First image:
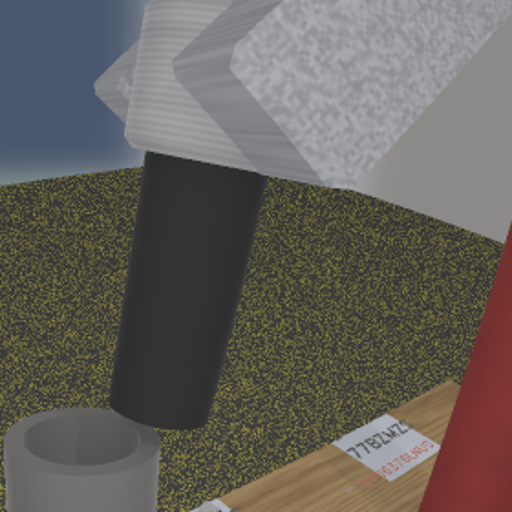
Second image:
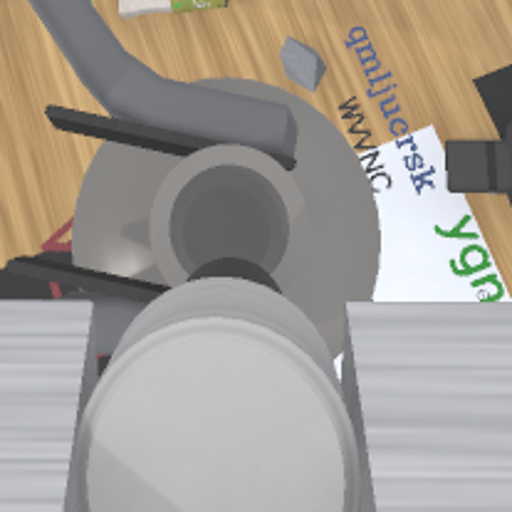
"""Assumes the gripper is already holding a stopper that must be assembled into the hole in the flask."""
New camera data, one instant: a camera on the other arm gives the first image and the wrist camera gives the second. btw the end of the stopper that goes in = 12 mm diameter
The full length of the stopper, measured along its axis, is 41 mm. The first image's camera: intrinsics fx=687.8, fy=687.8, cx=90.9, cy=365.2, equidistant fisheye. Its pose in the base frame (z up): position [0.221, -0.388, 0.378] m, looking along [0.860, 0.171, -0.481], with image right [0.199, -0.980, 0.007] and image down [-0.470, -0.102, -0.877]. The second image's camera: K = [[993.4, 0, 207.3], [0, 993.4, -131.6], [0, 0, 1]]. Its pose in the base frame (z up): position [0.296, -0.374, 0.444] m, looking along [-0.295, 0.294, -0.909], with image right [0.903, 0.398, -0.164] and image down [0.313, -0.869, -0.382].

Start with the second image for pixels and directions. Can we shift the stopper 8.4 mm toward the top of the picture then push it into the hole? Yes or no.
No. Tilt the stopper's tail end 8° toward the top of the picture, pivoting on its tip. Then make that move, and push it straight in.
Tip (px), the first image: (158, 407)
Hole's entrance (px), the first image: (81, 438)
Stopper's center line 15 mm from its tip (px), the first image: (186, 270)
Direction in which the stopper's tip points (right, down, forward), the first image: [-0.16, 0.93, 0.34]
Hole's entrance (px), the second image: (229, 226)
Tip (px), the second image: (230, 317)
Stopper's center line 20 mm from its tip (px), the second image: (225, 374)
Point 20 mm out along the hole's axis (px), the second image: (231, 222)
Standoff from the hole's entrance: 2.8 mm
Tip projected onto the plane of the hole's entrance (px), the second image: (230, 315)
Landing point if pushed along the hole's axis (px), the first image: (157, 431)
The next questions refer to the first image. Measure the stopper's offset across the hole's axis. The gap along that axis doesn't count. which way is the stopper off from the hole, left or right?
right
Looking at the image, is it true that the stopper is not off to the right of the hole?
No
